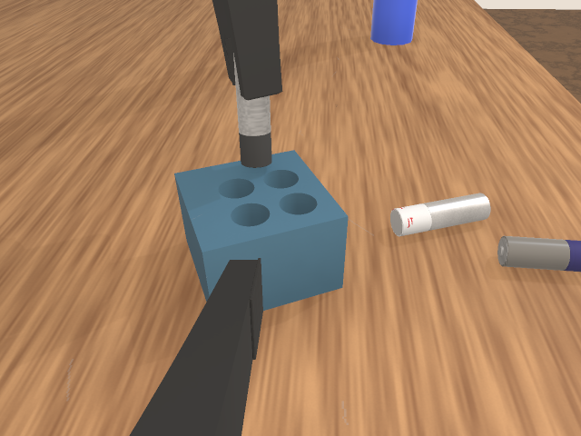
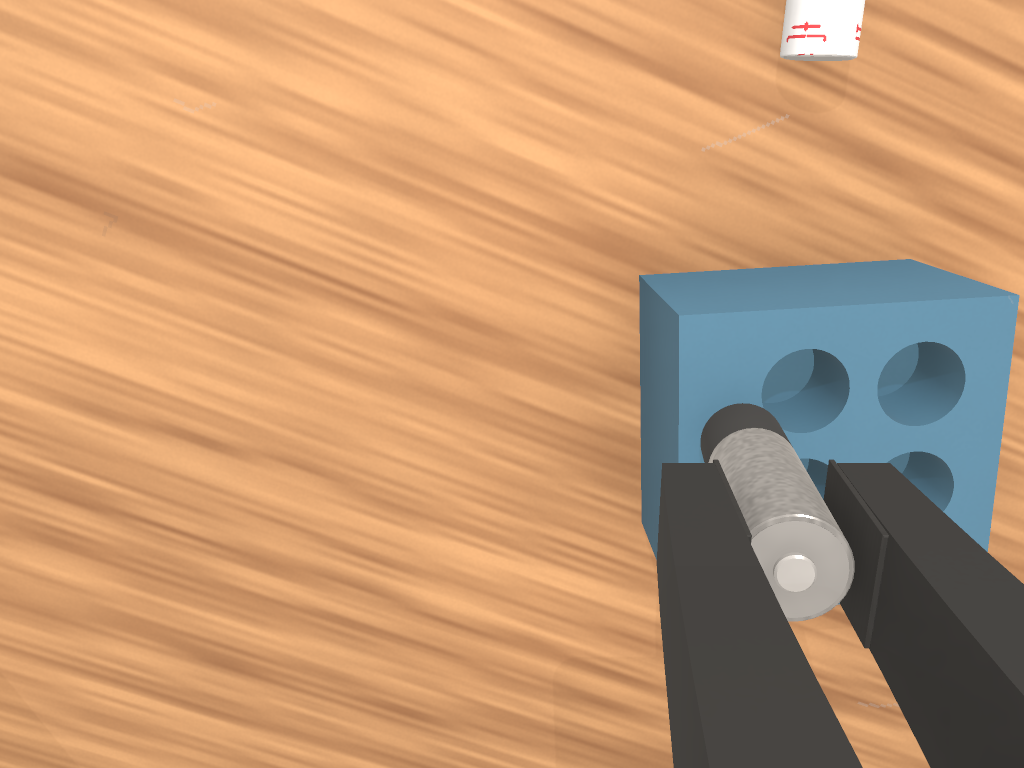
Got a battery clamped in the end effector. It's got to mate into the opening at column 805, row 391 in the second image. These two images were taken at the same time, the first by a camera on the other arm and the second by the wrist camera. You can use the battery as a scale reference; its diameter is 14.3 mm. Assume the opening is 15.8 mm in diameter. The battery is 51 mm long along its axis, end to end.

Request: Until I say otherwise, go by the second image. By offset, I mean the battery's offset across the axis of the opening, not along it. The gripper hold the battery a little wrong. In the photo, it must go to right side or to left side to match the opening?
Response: Right side

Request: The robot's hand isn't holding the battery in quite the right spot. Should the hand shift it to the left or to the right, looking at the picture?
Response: It should shift it to the right.

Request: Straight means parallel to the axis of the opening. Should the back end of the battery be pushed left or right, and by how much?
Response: Right, 9.2°

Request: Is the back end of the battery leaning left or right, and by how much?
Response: Left, 9.2°

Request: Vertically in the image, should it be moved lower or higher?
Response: Higher

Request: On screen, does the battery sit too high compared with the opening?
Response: No

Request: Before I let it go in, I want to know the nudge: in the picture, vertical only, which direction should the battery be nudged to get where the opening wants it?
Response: Up

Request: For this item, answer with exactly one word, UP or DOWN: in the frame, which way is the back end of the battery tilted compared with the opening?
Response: UP

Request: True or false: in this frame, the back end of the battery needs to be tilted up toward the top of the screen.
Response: False

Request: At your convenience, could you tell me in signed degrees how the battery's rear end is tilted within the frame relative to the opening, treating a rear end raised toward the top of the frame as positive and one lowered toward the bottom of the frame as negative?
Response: +2.6°
